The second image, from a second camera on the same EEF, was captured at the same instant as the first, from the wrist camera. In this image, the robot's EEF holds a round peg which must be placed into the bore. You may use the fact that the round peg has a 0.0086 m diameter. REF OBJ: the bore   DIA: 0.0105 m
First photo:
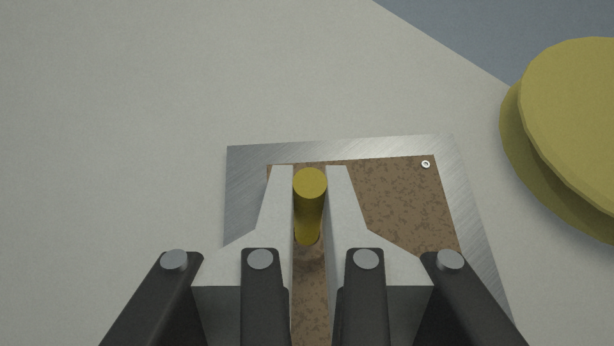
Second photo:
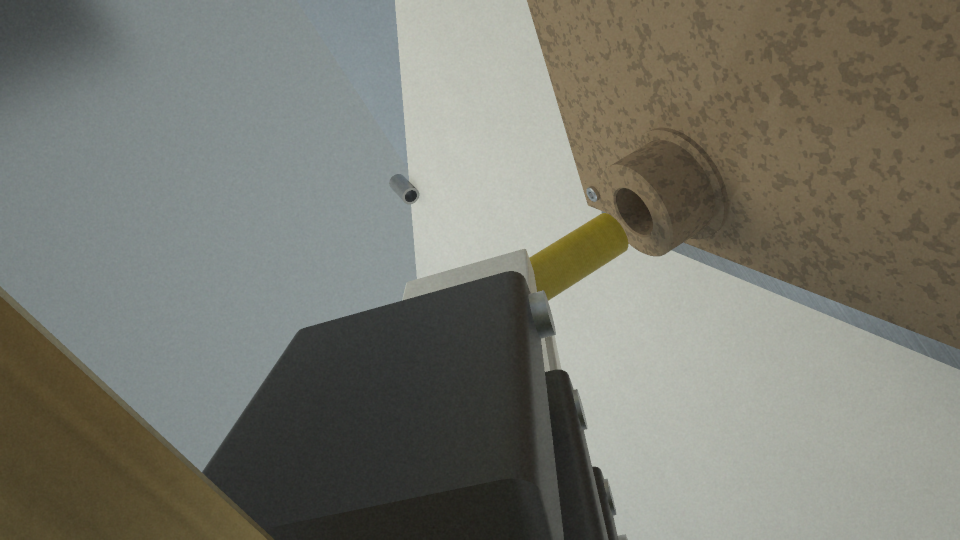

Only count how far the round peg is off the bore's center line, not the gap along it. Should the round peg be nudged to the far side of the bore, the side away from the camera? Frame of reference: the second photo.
Yes

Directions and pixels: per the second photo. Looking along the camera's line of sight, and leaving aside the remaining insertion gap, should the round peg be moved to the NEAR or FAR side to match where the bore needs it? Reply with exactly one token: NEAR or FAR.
FAR

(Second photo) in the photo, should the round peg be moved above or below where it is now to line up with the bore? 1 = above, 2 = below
1
